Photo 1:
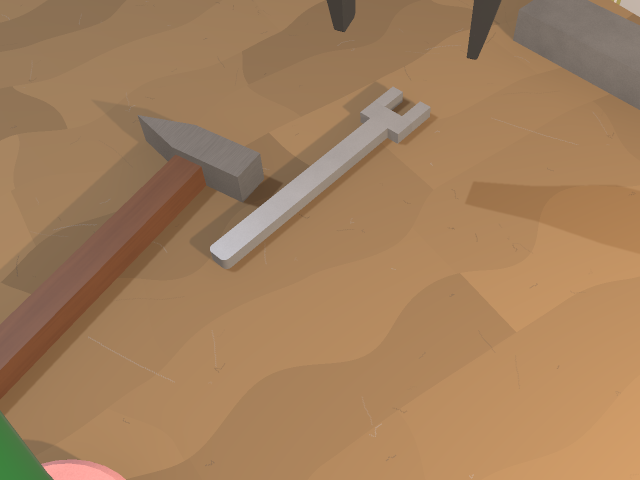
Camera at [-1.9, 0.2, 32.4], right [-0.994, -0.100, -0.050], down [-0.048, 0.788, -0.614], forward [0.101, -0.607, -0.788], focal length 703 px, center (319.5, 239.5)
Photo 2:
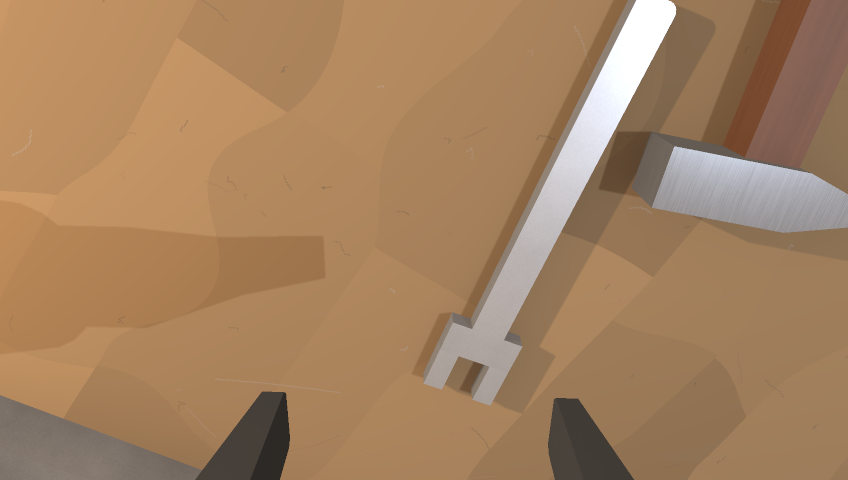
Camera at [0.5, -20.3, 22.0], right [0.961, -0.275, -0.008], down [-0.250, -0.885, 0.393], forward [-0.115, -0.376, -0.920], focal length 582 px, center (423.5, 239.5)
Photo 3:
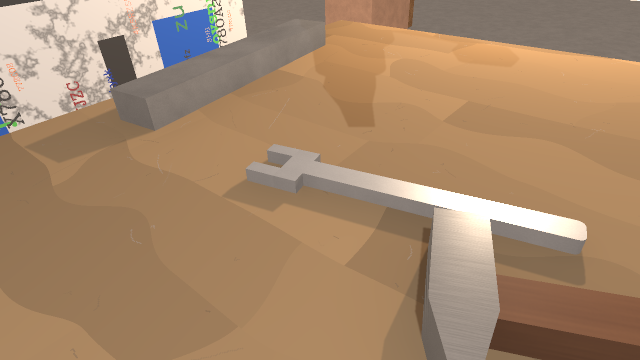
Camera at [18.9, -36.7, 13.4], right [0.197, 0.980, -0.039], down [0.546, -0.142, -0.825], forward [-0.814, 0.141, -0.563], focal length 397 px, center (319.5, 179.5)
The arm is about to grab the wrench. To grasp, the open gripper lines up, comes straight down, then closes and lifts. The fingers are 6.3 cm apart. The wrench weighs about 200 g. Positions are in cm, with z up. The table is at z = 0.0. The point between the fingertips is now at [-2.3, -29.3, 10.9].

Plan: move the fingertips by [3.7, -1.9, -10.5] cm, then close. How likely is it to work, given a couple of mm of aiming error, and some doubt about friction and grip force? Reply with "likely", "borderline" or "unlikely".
likely

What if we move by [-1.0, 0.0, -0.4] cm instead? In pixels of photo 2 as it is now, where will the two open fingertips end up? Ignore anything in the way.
[254, 414] and [509, 420]

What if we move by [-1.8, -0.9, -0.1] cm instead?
[235, 454] and [487, 460]

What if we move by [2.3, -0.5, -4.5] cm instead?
[394, 314] and [598, 319]

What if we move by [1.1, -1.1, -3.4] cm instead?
[361, 359] and [573, 364]
